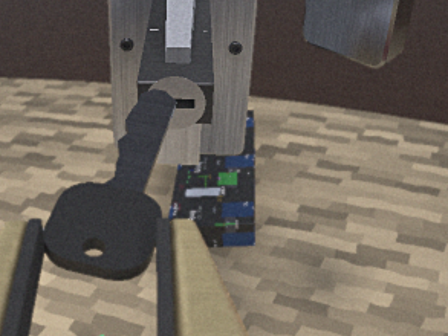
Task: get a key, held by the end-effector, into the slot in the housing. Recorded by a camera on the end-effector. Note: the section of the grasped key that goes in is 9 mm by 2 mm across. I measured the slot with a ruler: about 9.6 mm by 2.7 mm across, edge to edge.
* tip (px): (159,93)
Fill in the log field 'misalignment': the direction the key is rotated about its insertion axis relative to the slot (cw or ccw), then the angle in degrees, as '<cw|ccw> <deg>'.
cw 6
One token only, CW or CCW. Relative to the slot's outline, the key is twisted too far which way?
CW
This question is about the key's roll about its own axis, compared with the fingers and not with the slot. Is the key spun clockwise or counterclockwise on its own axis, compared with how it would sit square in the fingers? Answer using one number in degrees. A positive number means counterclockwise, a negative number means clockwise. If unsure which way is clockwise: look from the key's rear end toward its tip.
-5
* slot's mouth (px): (175,103)
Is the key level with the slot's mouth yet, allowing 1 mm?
no
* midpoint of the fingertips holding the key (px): (99,232)
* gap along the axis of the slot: 11.2 mm
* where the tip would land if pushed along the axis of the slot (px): (161,72)
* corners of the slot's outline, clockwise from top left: (155,98), (194,99), (194,108), (155,107)
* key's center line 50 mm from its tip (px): (92,256)
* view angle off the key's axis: 36 degrees
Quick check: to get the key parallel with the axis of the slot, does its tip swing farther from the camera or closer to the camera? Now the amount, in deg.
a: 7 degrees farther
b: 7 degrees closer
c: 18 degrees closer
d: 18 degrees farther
a
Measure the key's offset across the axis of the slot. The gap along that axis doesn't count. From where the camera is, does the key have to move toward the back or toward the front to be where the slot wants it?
back
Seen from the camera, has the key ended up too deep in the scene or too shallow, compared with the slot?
Too shallow
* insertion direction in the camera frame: [0.04, -0.70, 0.72]
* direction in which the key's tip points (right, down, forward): [0.22, -0.75, 0.62]
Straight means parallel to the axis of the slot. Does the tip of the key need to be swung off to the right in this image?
No.
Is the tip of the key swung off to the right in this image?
Yes.
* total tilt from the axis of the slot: 12 degrees
